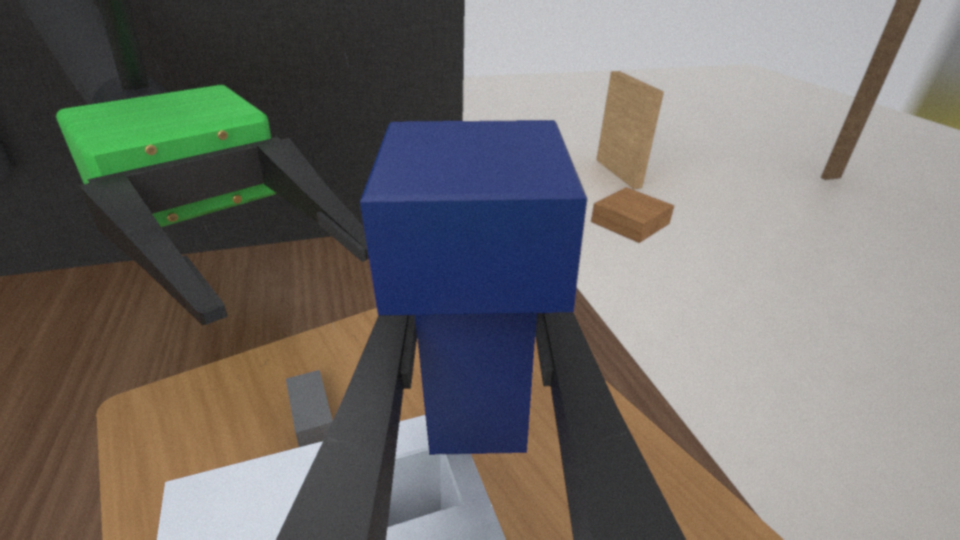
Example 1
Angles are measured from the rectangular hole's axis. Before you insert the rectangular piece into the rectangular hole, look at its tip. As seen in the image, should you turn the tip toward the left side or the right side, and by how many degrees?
The left side, 2 degrees
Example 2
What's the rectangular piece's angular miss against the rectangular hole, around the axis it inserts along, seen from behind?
19 degrees clockwise
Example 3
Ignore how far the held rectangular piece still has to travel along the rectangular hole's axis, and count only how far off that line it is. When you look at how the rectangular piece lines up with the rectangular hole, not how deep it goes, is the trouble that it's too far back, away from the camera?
Yes
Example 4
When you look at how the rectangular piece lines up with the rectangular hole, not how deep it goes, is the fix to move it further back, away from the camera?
No
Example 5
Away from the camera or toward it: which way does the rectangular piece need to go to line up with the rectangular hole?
toward
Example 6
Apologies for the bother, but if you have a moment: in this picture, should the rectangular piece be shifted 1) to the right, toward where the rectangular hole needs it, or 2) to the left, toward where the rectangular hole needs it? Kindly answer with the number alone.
2
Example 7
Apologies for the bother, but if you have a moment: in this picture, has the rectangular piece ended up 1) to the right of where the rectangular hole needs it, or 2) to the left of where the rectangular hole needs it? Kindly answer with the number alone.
1
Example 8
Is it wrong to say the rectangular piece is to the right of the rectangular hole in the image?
No
